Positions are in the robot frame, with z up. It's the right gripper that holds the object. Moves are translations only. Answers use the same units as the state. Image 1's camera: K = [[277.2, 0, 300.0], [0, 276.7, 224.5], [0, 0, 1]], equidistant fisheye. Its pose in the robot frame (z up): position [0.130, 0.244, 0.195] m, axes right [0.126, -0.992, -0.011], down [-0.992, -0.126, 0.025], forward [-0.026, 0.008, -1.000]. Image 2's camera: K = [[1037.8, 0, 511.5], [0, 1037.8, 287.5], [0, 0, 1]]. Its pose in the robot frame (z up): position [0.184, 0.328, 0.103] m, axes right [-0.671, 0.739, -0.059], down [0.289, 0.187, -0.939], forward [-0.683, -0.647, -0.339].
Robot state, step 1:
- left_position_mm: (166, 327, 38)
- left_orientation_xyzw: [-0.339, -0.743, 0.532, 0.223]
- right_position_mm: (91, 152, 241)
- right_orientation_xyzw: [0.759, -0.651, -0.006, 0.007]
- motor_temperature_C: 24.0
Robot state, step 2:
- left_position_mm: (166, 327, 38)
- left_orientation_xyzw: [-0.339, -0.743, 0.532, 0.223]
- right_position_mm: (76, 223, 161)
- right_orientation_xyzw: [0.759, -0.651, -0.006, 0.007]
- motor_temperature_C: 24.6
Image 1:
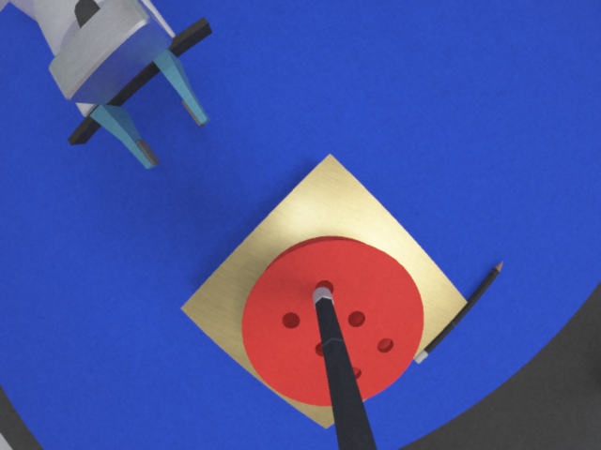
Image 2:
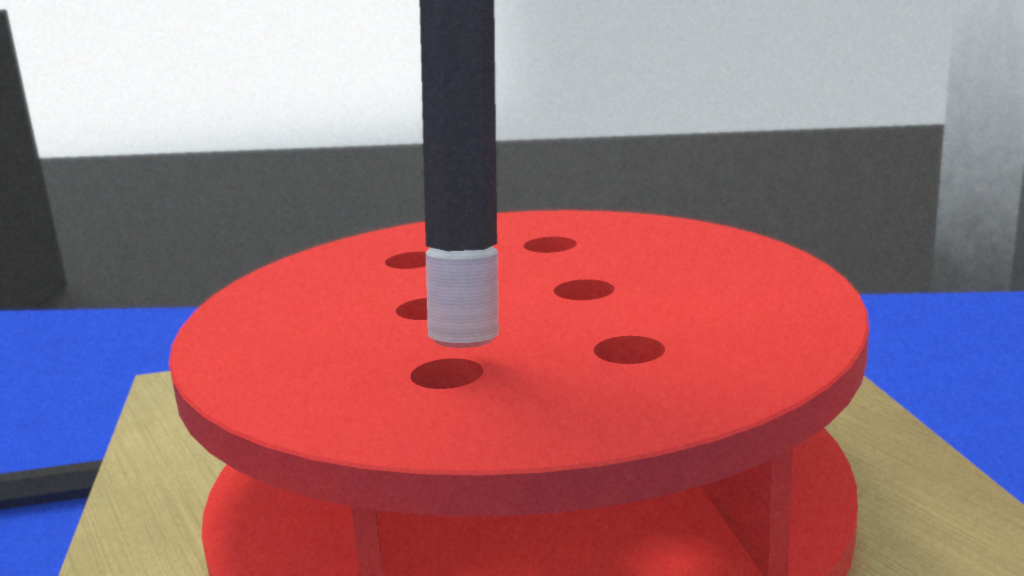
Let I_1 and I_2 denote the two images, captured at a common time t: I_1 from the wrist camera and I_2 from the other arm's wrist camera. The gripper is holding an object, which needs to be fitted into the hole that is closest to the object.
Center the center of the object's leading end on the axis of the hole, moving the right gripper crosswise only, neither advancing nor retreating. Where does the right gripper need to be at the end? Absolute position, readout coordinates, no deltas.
(78, 221, 161)
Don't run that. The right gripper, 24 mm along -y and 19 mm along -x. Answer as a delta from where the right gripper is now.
(-19, -24, 0)
